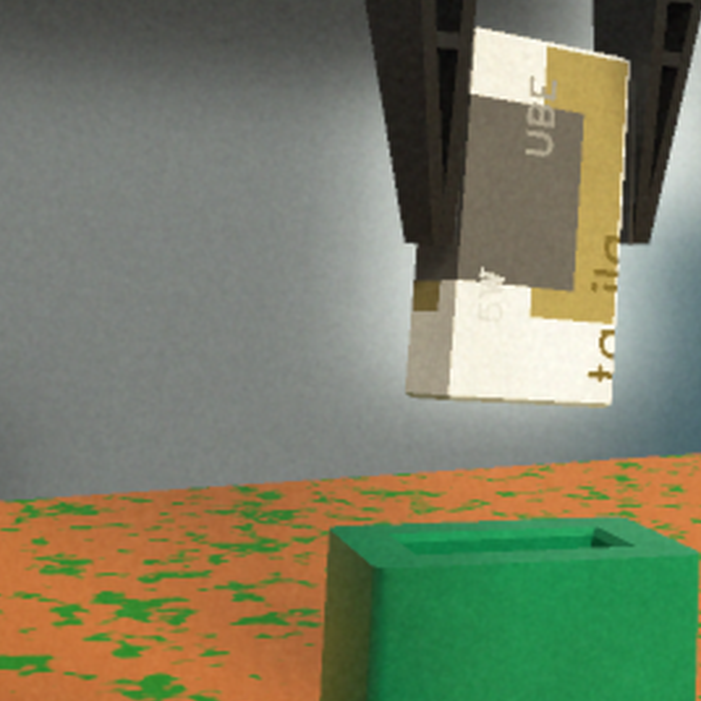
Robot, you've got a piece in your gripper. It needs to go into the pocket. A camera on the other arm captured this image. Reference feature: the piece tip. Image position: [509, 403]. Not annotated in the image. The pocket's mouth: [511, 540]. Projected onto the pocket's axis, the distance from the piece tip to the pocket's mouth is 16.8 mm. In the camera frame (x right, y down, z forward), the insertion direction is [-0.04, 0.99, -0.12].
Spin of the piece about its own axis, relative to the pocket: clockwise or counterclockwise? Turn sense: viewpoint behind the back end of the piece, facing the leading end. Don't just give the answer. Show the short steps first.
Across its leading end, its midline runs from [430, 399] to [583, 406]
Matched to the pocket, that would run from [419, 398] to [595, 407]
So it's rolled about 15° counterclockwise
=> counterclockwise
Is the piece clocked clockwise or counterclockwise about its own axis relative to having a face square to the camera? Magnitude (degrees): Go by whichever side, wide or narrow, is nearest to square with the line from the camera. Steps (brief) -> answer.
Across its leading end, its midline runs from [430, 399] to [583, 406]
Square to the camera, that would run from [416, 397] to [601, 408]
So it's rolled about 34° counterclockwise
=> 34 degrees counterclockwise
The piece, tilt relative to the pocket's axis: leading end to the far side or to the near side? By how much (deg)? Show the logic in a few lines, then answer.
If it were straight, the piece would be seen about 84° from end-on
It's seen about 89° from end-on
Its back end leans 89 - 84 = 5° to the far side, so its leading end points to the near side
=> 5 degrees to the near side
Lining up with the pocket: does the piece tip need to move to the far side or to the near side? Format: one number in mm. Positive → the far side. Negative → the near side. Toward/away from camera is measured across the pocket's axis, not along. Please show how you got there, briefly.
Leading end at [509, 403], pocket at [511, 540]
Gap along the axis ≈ 16.8 mm
Pushed straight in, it lands at [503, 535]
Its miss has a component of 4.8 px to the far side
Scale that way ≈ 1.47 px/mm
Offset = 4.8 / 1.47 = 3.3 mm
=> -3.3
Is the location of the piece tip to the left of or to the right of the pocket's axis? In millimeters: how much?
1.0 mm left
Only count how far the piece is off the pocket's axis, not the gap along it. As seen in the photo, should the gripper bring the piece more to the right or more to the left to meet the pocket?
It should bring it more to the right.
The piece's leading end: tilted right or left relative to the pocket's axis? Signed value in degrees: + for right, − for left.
-1
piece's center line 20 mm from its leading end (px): [519, 249]
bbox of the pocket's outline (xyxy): [397, 528, 626, 553]
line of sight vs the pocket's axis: 79 degrees
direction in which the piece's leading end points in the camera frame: [-0.06, 0.98, -0.21]
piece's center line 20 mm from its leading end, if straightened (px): [515, 249]
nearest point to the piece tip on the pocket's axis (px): [517, 406]
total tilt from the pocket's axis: 6 degrees
